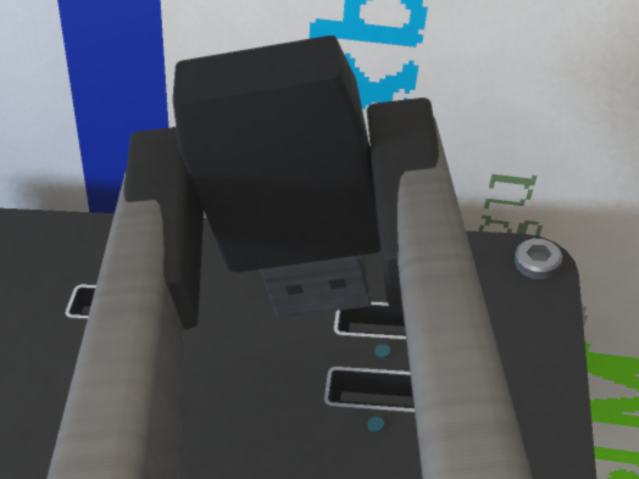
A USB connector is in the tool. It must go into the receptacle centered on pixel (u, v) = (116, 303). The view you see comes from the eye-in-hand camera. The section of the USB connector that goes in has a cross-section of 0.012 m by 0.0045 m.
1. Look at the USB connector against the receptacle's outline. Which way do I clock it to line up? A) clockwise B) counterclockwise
A
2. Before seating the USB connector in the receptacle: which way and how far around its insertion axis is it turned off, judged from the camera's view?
counterclockwise 9°
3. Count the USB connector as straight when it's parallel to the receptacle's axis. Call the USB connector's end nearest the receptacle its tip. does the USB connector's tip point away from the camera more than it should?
yes
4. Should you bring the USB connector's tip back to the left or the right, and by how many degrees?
The left, 8°
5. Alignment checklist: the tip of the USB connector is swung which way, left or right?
right
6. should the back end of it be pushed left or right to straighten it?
right
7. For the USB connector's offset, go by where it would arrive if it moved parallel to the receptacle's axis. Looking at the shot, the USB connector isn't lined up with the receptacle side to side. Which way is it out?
Right
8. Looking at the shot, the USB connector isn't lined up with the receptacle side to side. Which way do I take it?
Left
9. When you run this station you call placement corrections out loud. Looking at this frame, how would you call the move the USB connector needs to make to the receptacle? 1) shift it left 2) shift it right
1
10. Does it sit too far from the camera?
No.
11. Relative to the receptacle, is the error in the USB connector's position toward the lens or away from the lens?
Toward the lens
